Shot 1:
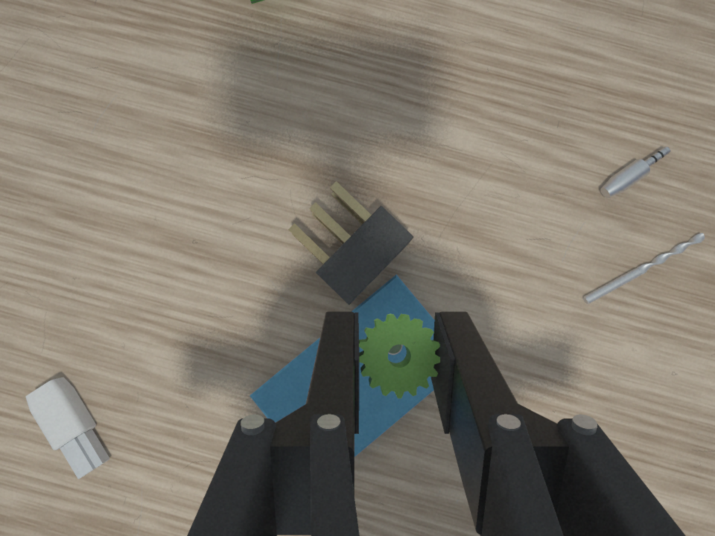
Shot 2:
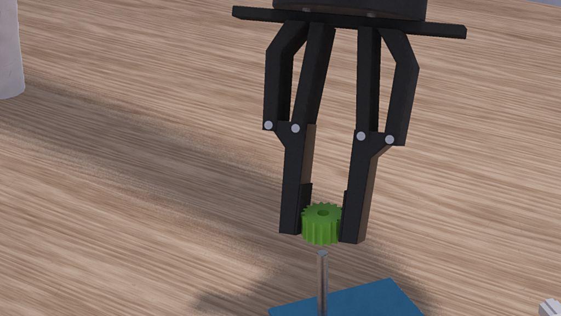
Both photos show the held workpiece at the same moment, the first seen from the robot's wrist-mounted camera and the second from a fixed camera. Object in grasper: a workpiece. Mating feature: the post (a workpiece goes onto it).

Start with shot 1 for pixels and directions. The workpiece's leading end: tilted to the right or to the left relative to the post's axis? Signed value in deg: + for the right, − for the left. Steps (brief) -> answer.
Leading end at [395, 352]
10 mm back along its center line: [398, 354]
If it were straight, that would be at [398, 354]
The difference has a component of 0.0 px to the left
At about 3.47 px/mm, that's 0.0 / 3.47 = 0.0 mm
Its back end leans asin(0.0 / 10) = 0° that way
Final answer: 0
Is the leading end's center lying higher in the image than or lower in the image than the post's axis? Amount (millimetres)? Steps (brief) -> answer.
Leading end at [395, 352], post at [393, 345]
Gap along the axis ≈ 10.8 mm
Pushed straight on, it lands at [393, 349]
Its miss has a component of 4.1 px toward the bottom of the picture
Scale that way ≈ 3.07 px/mm
Offset = 4.1 / 3.07 = 1.3 mm
Final answer: Lower, 1.3 mm
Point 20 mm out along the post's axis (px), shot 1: [398, 350]
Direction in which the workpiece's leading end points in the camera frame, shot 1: [0.00, 0.07, 1.00]
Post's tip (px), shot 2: [322, 252]
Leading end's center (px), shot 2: [323, 234]
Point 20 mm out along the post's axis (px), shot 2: [322, 220]
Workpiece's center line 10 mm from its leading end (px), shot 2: [323, 218]
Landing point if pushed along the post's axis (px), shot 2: [323, 251]
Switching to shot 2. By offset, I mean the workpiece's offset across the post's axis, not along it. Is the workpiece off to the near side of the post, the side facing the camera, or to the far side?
far
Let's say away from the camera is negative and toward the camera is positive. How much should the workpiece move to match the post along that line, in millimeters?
+1.3 mm
